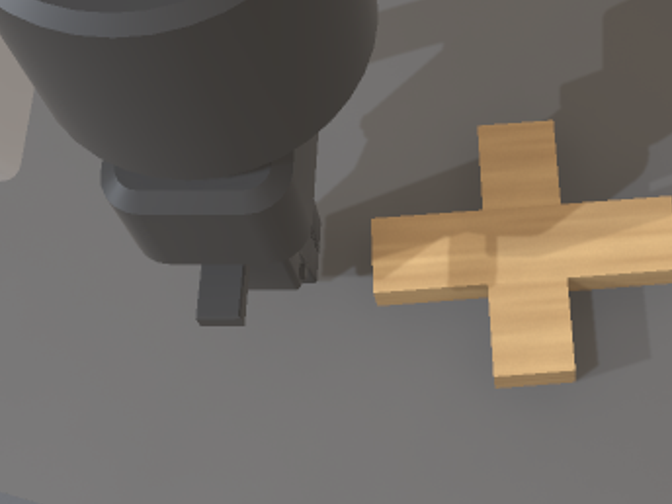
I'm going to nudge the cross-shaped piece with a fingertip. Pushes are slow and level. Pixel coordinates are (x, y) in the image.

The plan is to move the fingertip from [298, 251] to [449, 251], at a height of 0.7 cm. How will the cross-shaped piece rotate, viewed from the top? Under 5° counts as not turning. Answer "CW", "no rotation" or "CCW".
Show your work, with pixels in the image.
In the image, it goes mostly right.
The center of mass is at [524, 250].
The push's line passes through the center of mass.
Pushing right, through the center of mass, slides it with almost no turn.
Answer: no rotation
